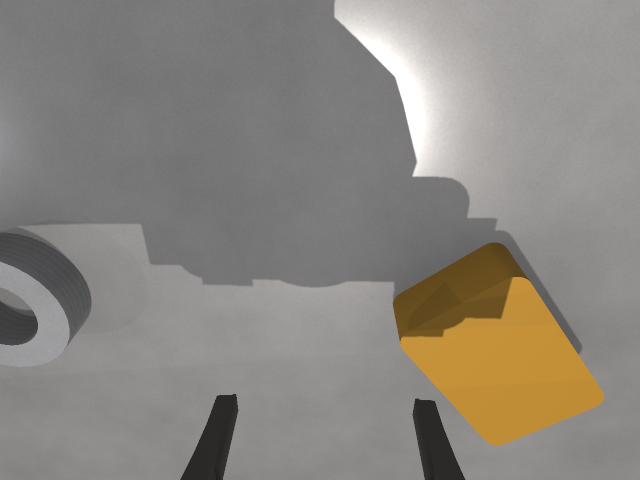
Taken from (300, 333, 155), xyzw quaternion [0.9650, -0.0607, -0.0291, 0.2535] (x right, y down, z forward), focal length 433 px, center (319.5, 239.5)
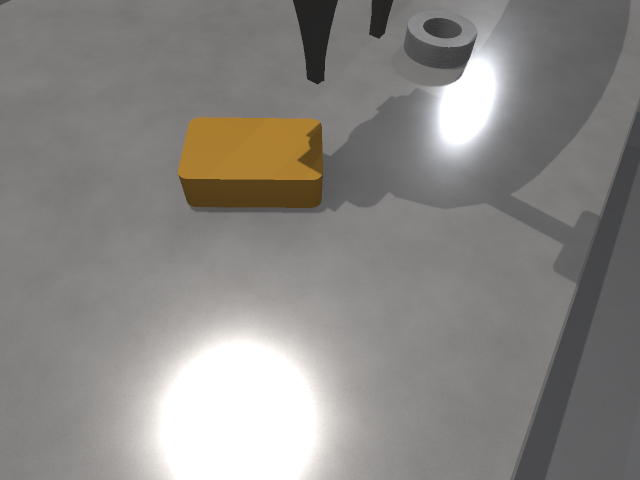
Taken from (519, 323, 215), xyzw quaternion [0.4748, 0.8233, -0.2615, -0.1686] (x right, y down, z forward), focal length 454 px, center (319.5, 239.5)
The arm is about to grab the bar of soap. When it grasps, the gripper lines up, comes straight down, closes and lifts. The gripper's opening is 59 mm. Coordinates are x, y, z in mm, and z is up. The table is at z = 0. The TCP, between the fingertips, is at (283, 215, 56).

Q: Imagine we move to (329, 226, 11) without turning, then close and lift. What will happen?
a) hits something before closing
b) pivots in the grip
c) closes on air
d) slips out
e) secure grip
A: a

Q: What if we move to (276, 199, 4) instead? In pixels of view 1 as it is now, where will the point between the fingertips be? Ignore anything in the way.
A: (316, 336)

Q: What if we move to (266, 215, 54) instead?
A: (276, 404)

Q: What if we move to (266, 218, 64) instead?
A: (268, 423)

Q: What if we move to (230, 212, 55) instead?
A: (175, 418)
